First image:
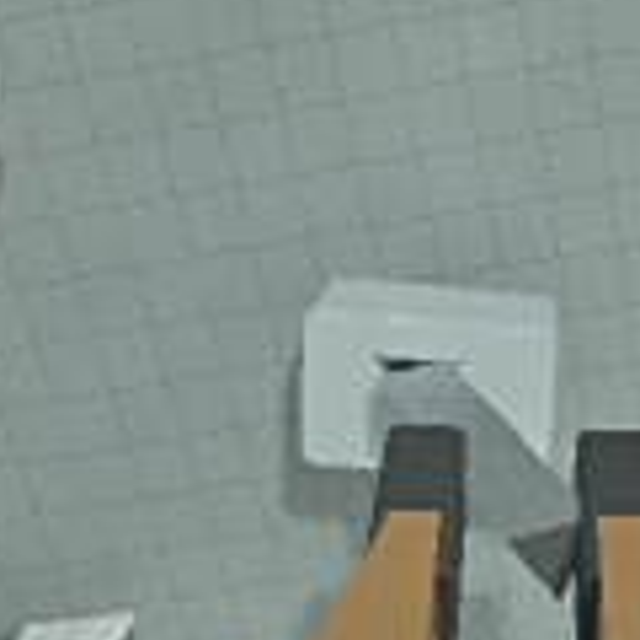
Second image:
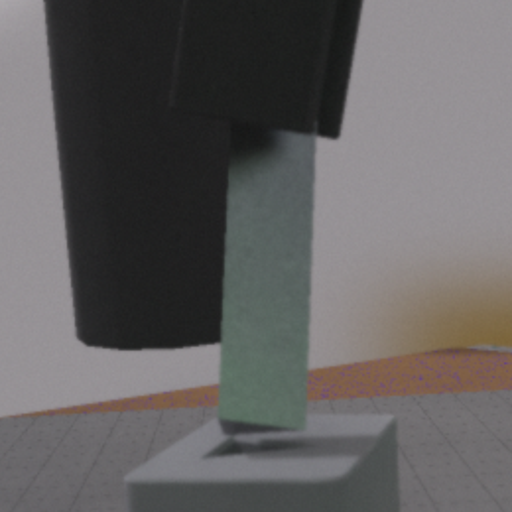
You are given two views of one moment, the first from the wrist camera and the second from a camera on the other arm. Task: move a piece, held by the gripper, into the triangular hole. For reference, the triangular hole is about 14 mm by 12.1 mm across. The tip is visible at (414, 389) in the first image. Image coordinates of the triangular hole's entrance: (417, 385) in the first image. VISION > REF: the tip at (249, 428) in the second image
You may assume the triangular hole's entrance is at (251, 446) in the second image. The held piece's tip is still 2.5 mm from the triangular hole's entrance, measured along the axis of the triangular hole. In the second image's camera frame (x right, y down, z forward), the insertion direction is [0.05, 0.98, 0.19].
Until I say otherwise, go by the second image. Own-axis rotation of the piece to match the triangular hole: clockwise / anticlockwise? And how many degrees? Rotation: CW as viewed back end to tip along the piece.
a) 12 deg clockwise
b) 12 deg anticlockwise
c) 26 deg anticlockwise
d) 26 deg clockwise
a

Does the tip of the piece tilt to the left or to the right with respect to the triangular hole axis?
left

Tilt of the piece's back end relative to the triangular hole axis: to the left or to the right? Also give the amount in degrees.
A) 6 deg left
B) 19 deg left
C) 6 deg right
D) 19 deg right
C

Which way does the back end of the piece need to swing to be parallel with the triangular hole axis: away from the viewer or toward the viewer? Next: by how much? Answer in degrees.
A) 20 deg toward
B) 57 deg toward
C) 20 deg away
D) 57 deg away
A

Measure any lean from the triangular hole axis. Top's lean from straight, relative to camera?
20° away from the camera.
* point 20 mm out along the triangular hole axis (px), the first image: (406, 424)
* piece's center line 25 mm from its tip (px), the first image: (459, 442)
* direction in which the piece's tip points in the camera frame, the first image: [-0.37, -0.40, 0.84]
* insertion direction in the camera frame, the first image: [-0.02, -0.40, 0.92]
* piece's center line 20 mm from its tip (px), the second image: (255, 280)
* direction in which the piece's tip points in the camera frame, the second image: [-0.03, 0.99, -0.16]
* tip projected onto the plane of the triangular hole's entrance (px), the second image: (250, 446)
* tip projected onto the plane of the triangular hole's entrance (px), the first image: (415, 385)

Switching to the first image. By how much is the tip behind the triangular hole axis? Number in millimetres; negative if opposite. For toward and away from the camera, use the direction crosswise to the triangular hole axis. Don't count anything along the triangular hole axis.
0
